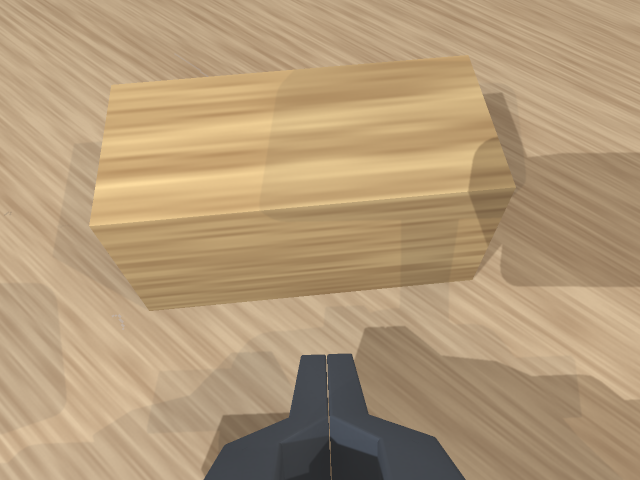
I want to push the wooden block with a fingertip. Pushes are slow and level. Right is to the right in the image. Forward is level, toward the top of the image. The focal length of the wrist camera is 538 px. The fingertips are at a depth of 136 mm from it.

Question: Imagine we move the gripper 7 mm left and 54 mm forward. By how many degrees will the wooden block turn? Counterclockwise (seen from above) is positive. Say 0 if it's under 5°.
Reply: 0

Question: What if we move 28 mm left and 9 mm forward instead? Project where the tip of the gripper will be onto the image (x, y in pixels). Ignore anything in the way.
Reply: [219, 358]

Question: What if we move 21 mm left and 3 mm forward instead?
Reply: [244, 378]

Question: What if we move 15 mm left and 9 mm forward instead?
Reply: [269, 357]
